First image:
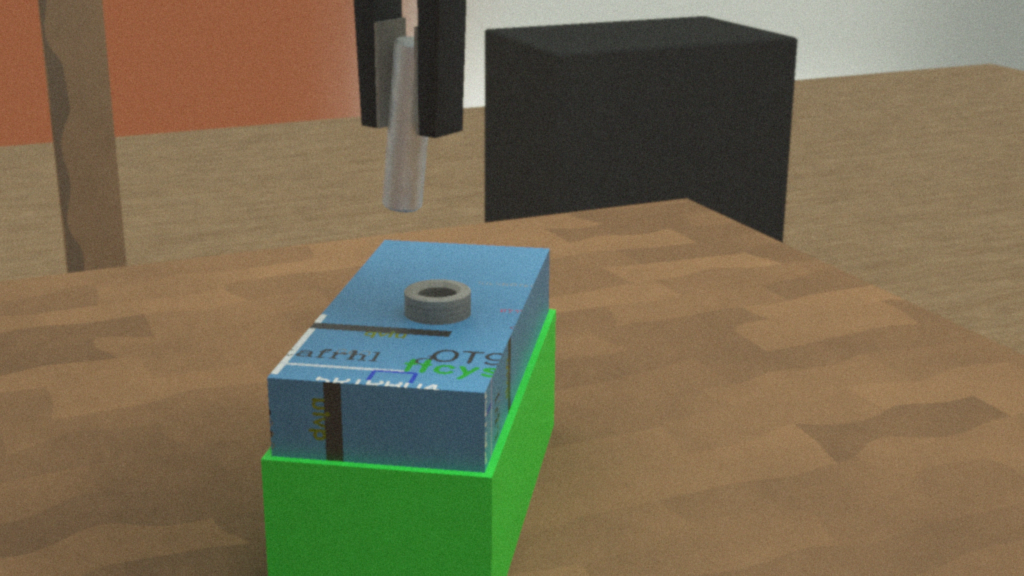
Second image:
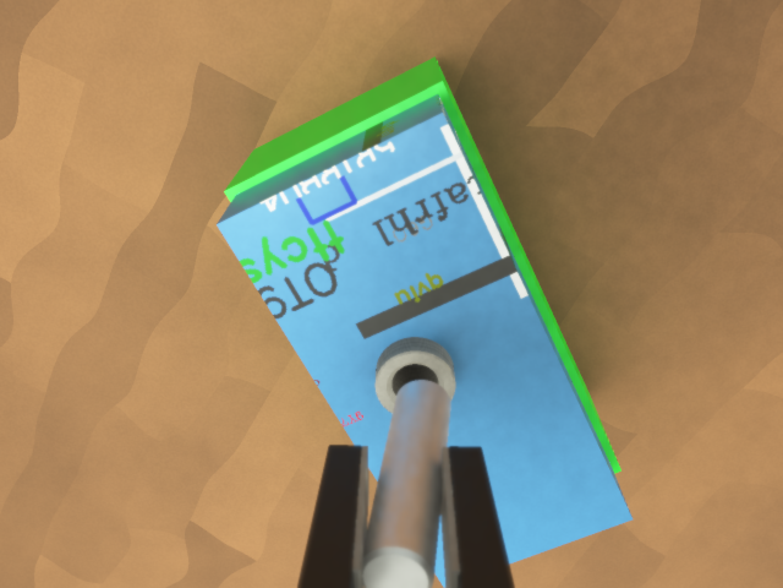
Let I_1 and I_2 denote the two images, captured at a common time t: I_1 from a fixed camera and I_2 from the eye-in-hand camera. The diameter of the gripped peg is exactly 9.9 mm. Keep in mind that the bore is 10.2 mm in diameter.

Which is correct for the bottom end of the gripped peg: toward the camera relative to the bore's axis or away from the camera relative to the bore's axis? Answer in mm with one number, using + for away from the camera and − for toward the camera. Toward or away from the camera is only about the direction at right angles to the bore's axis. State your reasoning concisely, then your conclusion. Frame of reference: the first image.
The first image: tip at (401, 206), bore at (437, 289)
The second image: tip at (423, 401), bore at (415, 387)
Let g be the gap along the axis, d the offset away from the first image's camera, and s the offset to the right in the first image
s ≈ -8.7 mm
In the first image it looks 20.7 mm out along the axis: 0.94 g + 0.33 d = 20.7
In the second image it looks 1.4 mm across the axis (right is positive): 0.61 d - 0.79 s = 1.4
Solving: g = 25.2 mm, d = -9.0 mm
Answer: -9.0
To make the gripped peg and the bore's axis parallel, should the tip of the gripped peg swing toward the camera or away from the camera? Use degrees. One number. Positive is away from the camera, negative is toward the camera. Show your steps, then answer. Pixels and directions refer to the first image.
Tip at (401, 206)
30 mm back along its center line: (411, 88)
If it were straight, that would be at (399, 86)
The difference has a component of 1.4 px toward the camera
At about 0.78 px/mm, that's 1.4 / 0.78 = 1.8 mm
Its rear end leans asin(1.8 / 30) = 3° that way, so its tip points away from the camera
Answer: -3
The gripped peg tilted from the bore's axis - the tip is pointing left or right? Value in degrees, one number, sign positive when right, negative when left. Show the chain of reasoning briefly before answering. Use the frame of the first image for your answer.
Tip at (401, 206)
30 mm back along its center line: (411, 88)
If it were straight, that would be at (399, 86)
The difference has a component of 12.2 px right
At about 4.18 px/mm, that's 12.2 / 4.18 = 2.9 mm
Its rear end leans asin(2.9 / 30) = 6° that way, so its tip points left
Answer: -6
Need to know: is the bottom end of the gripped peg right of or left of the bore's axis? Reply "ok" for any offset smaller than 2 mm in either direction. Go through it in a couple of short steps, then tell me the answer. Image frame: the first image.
Tip at (401, 206), bore at (437, 289)
Gap along the axis ≈ 25.1 mm
Pushed straight in, it lands at (404, 301)
Its miss has a component of 33.7 px left
Scale that way ≈ 3.9 px/mm
Offset = 33.7 / 3.9 = 8.6 mm
Answer: Left
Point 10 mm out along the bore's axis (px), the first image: (437, 252)
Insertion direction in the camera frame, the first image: [-0.01, 0.95, 0.33]
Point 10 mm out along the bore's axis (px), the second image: (416, 413)
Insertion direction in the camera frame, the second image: [0.01, -0.42, 0.91]
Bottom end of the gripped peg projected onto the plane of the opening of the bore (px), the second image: (420, 335)
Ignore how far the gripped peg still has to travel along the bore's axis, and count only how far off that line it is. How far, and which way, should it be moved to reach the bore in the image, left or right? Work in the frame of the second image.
1.5 mm left
